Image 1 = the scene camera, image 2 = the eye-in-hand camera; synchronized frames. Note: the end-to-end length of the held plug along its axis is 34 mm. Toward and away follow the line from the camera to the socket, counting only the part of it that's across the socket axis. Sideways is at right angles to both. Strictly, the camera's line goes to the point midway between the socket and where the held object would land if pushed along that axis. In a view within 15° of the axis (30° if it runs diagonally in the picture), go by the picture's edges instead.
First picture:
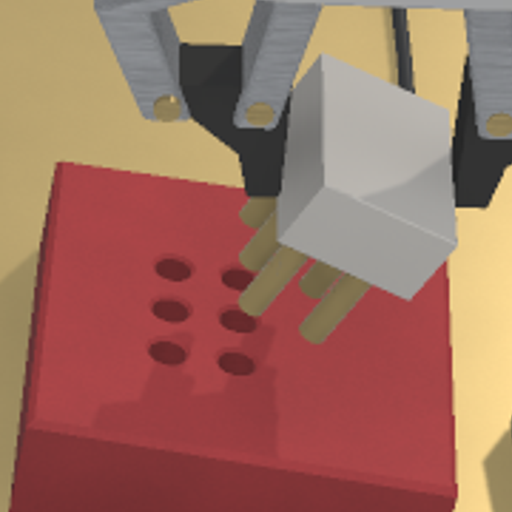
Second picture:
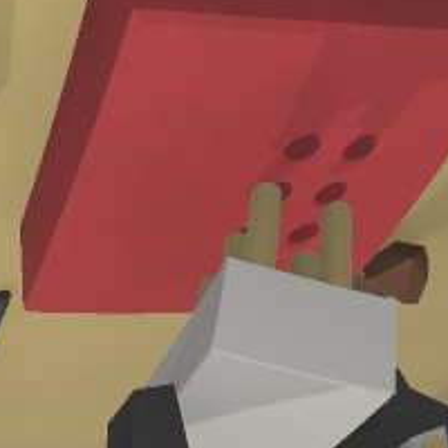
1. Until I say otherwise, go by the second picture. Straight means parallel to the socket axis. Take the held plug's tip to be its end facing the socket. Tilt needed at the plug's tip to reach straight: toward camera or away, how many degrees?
Toward, 13.3°

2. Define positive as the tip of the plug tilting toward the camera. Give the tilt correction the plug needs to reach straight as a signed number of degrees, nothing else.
13.3

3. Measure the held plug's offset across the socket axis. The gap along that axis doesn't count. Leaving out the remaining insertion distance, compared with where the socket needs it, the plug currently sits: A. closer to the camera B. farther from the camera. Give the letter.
A

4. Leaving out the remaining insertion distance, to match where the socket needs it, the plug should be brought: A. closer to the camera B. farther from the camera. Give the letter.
B

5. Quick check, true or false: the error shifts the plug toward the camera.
True

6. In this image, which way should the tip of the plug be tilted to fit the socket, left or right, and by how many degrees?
Left, 15.9 degrees

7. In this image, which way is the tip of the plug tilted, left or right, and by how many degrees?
Right, 15.9 degrees

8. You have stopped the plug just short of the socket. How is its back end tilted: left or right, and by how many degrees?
Left, 15.9°

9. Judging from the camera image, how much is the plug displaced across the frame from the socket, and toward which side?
8 mm toward the left

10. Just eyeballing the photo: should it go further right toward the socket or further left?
It should go further right.
